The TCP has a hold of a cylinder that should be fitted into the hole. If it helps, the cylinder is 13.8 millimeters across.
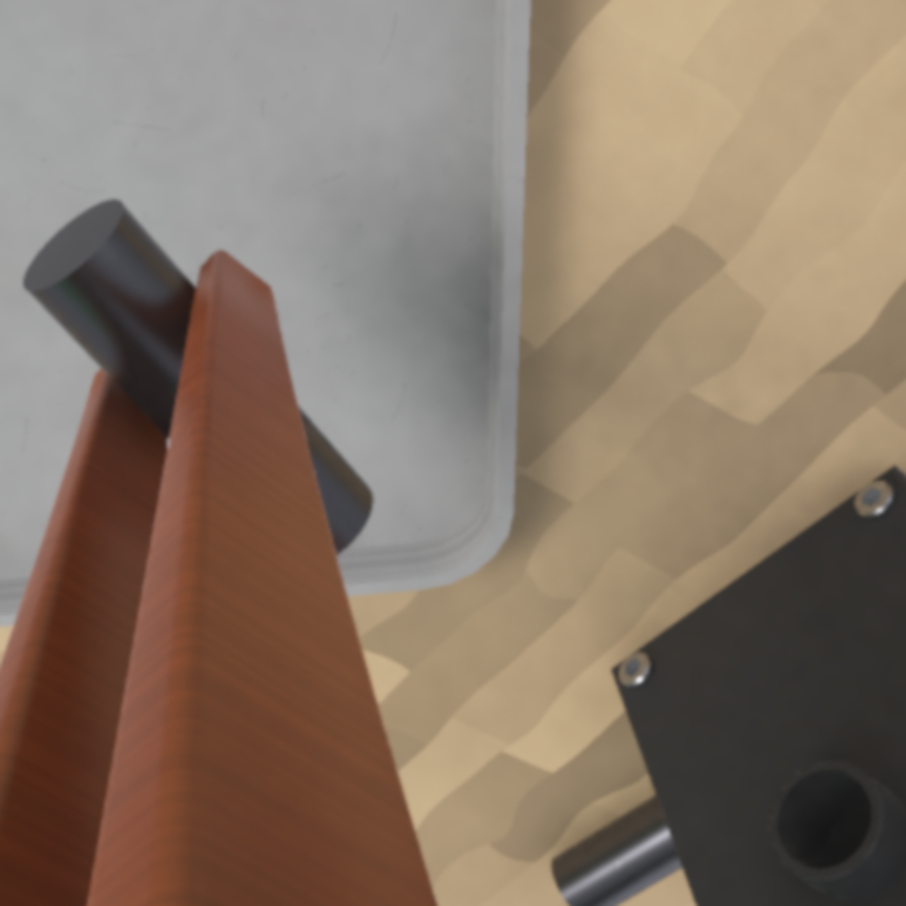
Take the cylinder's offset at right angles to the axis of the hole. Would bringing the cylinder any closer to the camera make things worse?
No
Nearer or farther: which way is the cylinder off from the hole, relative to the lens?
Farther
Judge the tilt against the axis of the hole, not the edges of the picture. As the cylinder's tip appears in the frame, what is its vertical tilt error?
Tip tilted down
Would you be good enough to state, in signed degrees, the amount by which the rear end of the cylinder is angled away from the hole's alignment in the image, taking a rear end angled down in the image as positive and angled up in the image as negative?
-11.0°
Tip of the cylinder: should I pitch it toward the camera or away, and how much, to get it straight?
Toward, 5.3°
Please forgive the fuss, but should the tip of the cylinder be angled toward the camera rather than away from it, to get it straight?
Yes
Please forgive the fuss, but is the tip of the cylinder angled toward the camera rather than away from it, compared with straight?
No
